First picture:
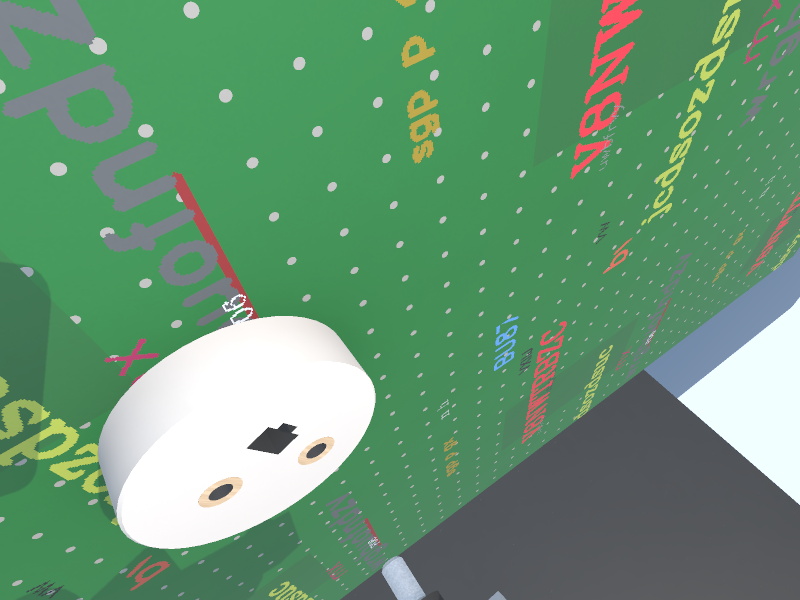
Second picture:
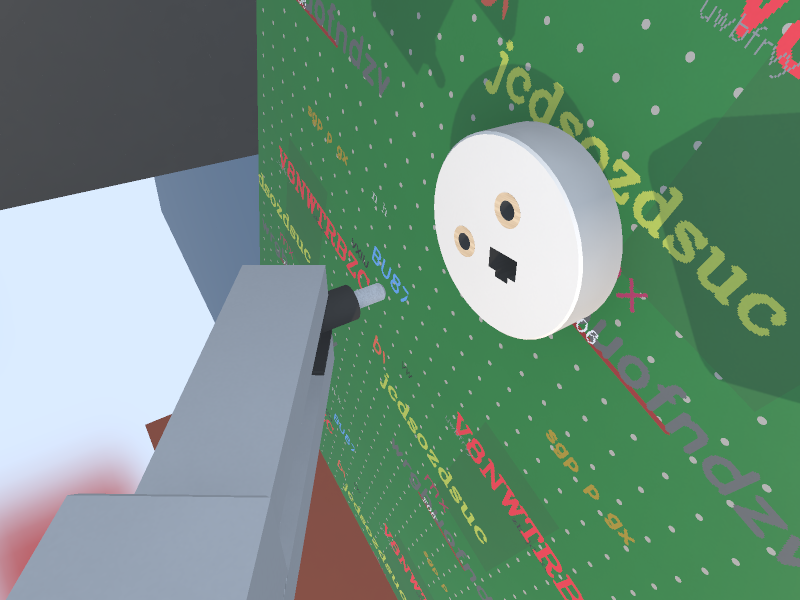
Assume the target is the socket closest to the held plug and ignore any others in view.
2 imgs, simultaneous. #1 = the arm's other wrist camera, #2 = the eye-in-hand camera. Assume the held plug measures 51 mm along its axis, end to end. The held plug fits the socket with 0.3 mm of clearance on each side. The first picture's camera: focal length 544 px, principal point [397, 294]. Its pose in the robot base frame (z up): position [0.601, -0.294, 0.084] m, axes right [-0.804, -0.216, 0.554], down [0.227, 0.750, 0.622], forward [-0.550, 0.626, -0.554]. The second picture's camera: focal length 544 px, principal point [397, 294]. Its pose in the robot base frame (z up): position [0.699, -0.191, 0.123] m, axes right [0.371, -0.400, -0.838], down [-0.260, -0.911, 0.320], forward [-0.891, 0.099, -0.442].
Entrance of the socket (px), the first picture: [316, 450]
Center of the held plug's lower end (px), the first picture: [389, 561]
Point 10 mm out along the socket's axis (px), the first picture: [334, 480]
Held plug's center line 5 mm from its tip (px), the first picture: [402, 582]
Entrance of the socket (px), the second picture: [464, 241]
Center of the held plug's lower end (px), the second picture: [382, 290]
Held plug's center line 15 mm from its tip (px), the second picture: [339, 306]
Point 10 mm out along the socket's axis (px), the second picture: [440, 249]
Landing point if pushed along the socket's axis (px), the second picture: [473, 256]
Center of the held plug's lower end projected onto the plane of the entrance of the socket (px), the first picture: [315, 439]

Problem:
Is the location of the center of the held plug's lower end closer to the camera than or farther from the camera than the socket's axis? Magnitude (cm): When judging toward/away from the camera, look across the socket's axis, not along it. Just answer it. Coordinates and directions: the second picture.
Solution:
Closer, 0.21 cm

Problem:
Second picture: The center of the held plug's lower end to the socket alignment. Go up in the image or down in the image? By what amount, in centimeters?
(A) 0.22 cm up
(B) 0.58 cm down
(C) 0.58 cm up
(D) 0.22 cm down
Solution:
C

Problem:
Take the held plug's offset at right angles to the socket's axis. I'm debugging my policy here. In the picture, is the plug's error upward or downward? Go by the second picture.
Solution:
Downward
